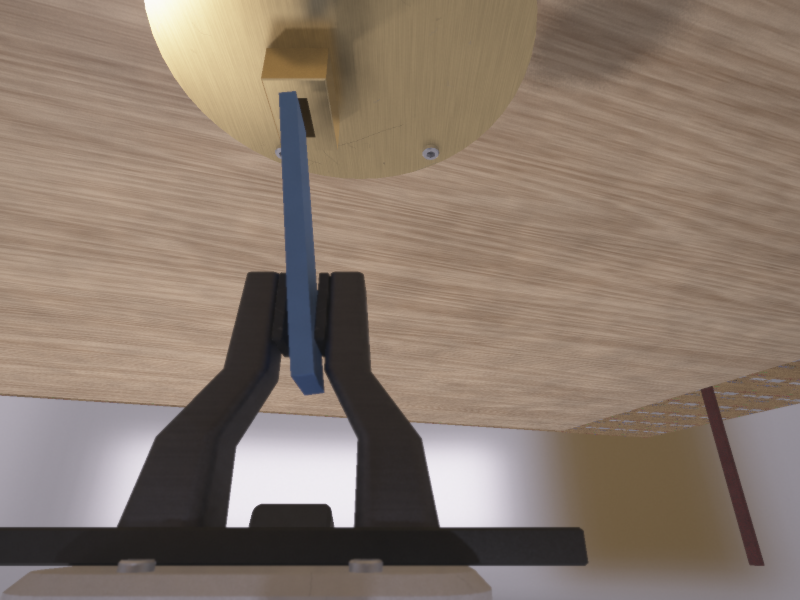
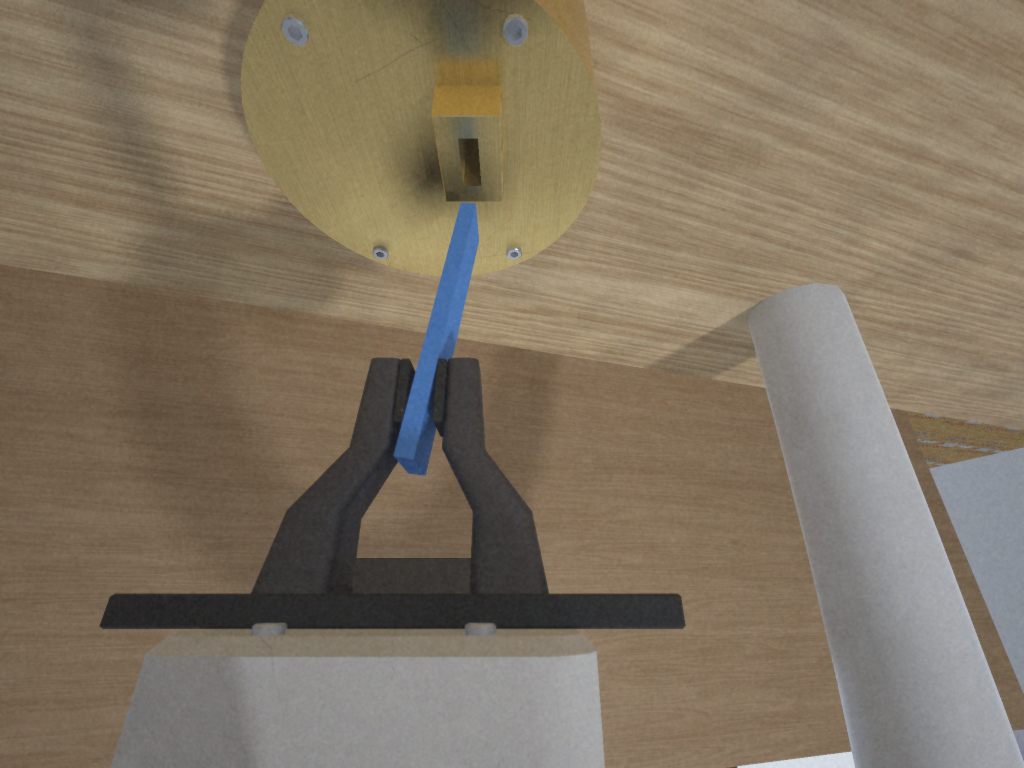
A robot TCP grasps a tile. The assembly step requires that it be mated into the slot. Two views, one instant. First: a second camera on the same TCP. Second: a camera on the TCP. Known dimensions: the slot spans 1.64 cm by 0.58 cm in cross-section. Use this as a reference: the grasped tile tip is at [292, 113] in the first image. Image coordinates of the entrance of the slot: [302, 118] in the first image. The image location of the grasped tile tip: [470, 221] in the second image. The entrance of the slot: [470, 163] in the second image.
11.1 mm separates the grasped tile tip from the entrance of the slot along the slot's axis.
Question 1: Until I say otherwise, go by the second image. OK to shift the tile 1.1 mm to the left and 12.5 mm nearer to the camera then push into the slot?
No. Swing the tile's rear end 8° to the right, pivoting on its tip. Then make that move, and guide it straight in.
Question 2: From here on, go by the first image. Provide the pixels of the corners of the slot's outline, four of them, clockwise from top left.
[288, 97], [307, 97], [315, 137], [298, 137]
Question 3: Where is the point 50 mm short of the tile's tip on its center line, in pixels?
[301, 262]
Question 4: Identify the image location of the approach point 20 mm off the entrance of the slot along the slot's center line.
[296, 166]
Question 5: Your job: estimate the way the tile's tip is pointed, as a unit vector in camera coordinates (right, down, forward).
[-0.14, -0.89, 0.43]
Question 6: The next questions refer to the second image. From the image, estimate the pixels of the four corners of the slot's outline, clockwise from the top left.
[457, 138], [477, 138], [481, 185], [463, 185]
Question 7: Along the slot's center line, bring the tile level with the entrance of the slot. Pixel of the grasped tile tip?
[471, 196]
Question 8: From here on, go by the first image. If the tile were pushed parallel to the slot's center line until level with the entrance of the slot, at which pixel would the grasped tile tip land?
[296, 85]
